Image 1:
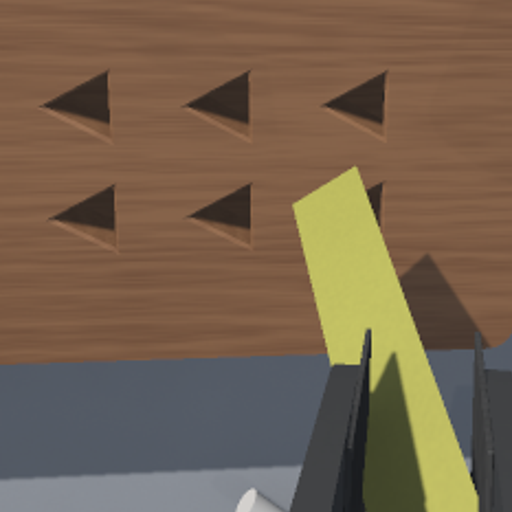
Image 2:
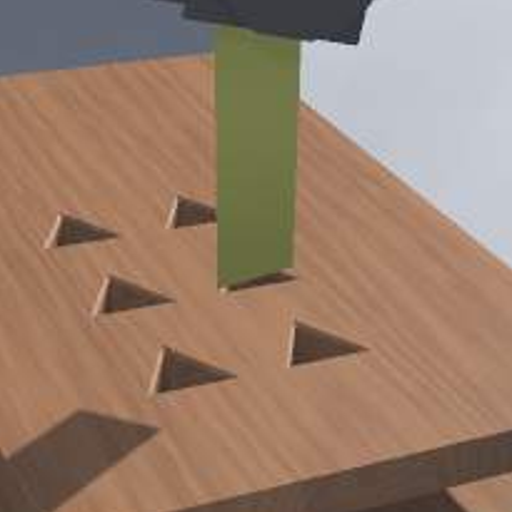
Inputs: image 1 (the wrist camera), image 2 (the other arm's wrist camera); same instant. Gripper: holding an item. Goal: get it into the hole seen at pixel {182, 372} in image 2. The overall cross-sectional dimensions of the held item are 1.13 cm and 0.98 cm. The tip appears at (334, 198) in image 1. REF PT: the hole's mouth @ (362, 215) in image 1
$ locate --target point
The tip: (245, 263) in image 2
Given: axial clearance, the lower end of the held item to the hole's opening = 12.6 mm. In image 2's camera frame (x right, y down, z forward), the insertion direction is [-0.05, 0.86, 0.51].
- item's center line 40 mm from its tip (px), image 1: (405, 427)
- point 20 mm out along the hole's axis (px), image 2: (185, 242)
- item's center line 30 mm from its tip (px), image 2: (246, 85)
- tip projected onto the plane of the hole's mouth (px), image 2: (242, 341)
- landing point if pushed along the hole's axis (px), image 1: (335, 158)
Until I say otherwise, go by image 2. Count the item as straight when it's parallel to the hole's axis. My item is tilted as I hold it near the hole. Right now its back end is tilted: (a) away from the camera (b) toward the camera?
b
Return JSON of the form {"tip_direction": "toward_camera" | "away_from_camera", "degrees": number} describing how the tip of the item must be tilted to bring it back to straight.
{"tip_direction": "toward_camera", "degrees": 15}
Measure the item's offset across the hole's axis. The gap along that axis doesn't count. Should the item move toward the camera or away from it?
toward
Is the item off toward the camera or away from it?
away
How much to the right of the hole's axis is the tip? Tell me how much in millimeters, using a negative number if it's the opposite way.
8.1
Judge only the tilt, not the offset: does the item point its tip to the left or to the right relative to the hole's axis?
right
